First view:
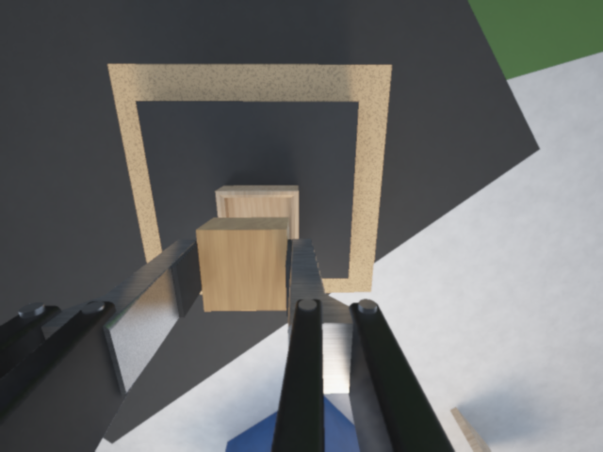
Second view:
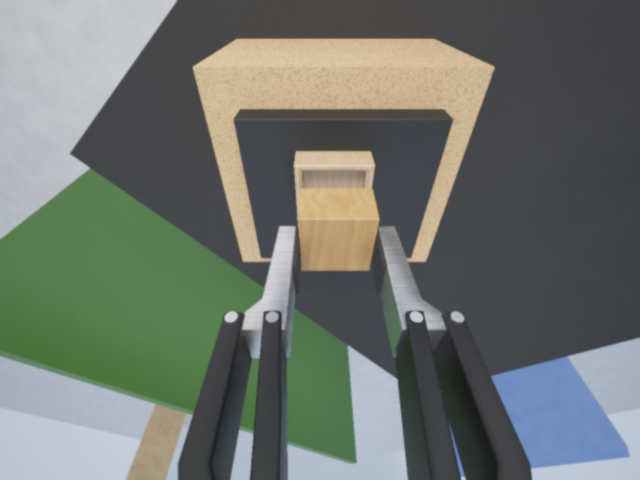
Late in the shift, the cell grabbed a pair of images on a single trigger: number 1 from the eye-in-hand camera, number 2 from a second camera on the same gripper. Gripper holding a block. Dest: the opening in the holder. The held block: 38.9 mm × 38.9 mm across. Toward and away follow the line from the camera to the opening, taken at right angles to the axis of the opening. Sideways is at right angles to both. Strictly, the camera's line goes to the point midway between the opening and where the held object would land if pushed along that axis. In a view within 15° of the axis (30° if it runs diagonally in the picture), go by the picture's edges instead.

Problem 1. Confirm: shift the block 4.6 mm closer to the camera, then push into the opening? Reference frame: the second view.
No. That move goes the wrong way. Tilt the block's back end 4 deg closer to the camera, pivoting on its leading end. Move the block 4.6 mm farther from the camera. Then slide it straight in.
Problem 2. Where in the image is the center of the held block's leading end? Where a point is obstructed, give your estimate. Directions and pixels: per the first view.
(253, 252)
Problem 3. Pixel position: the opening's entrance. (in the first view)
(259, 230)
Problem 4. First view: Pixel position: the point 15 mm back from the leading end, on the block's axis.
(248, 262)
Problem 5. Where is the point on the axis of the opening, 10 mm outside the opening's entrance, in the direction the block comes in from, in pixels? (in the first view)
(256, 235)
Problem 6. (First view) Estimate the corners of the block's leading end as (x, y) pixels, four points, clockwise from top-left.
(213, 217), (288, 216), (289, 285), (219, 285)
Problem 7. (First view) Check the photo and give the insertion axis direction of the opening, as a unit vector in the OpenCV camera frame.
[-0.02, -0.31, 0.95]
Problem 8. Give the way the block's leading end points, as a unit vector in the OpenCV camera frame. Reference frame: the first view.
[-0.01, -0.25, 0.97]
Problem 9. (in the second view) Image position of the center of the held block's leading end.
(335, 216)
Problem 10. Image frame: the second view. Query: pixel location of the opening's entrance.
(333, 199)
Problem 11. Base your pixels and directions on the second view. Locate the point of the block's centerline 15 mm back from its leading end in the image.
(336, 233)
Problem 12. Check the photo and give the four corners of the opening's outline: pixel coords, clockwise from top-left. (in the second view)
(301, 172), (366, 172), (360, 223), (304, 223)
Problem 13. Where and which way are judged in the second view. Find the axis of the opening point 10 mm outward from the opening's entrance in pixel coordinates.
(333, 208)
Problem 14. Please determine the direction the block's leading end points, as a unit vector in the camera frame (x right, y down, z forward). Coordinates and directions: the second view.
[0.00, -0.71, 0.70]
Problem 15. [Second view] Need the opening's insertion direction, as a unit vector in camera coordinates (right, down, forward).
[0.00, -0.67, 0.74]
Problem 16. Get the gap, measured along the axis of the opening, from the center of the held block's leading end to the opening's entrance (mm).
24.1
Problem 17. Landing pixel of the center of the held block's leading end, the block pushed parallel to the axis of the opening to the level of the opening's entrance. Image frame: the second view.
(333, 193)
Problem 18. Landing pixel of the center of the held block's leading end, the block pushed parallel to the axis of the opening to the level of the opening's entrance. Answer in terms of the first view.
(259, 237)
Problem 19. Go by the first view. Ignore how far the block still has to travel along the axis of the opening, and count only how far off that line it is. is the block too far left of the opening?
no
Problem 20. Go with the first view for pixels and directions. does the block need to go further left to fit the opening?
yes
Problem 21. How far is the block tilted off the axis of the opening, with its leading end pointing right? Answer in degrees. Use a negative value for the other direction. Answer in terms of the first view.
1
